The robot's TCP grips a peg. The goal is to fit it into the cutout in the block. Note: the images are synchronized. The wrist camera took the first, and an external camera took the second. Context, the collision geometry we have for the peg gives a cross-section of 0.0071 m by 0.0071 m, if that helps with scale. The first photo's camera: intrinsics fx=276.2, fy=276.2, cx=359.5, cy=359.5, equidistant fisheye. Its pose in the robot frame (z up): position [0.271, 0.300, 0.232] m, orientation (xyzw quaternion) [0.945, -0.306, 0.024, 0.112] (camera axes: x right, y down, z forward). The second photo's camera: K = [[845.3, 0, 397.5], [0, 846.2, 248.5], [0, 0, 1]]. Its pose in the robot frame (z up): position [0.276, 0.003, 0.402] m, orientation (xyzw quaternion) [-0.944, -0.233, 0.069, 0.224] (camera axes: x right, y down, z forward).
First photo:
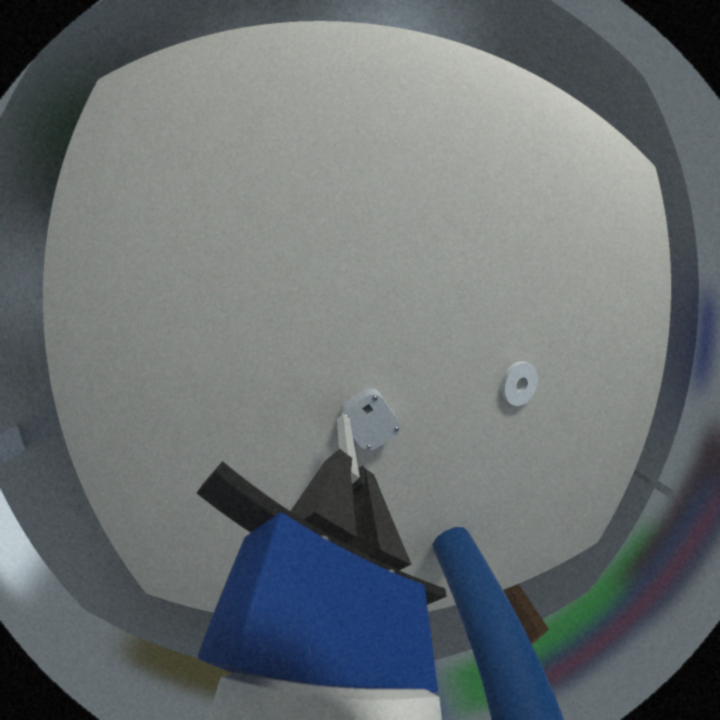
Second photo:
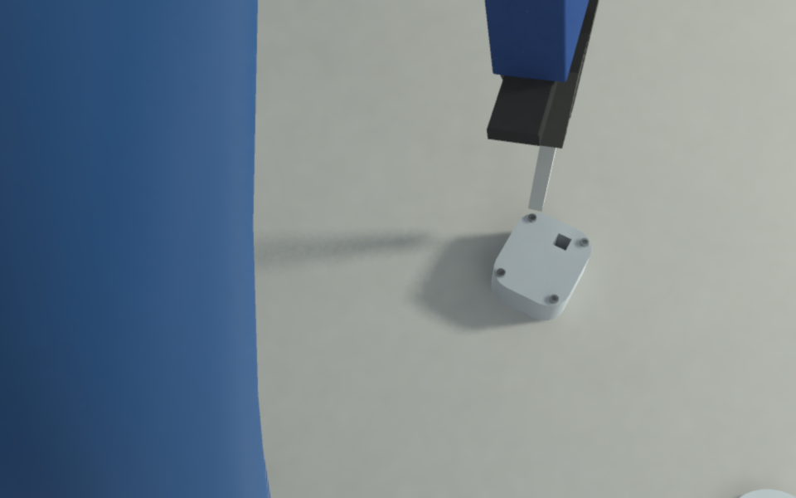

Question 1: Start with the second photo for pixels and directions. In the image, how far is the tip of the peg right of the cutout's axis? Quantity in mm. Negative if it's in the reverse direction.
-17.4
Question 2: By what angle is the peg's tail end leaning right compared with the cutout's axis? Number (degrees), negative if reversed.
-1
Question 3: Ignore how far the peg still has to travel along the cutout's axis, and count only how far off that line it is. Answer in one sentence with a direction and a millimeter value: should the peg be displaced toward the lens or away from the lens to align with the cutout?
It should be displaced 12.3 mm toward the lens.
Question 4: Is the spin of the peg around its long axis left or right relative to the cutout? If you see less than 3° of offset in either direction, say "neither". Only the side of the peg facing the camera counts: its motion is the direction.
Right
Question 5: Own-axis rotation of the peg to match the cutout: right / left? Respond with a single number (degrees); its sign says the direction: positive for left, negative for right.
13
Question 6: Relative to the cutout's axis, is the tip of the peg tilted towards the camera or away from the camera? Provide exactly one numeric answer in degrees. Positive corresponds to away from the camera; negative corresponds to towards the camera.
0
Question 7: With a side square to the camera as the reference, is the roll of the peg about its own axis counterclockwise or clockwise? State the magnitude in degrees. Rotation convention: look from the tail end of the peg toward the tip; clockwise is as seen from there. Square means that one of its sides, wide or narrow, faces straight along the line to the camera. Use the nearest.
Clockwise, 3°
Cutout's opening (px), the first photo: x=367, y=409
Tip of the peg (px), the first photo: x=343, y=418
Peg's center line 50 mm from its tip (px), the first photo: x=347, y=450
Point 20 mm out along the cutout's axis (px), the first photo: x=371, y=418
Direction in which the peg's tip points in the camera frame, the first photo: [-0.10, -0.21, 0.97]
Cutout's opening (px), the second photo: x=562, y=241
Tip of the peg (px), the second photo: x=536, y=204
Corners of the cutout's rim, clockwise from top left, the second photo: x=558, y=233, x=571, y=239, x=565, y=250, x=552, y=244
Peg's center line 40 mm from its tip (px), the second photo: x=545, y=160
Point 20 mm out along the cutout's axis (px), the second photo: x=568, y=222
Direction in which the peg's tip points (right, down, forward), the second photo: [0.04, 0.46, 0.89]
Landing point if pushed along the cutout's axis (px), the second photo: x=534, y=212
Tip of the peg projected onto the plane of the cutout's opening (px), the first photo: x=342, y=414
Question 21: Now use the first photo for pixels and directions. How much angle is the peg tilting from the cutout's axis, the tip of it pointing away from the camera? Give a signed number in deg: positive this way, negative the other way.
0
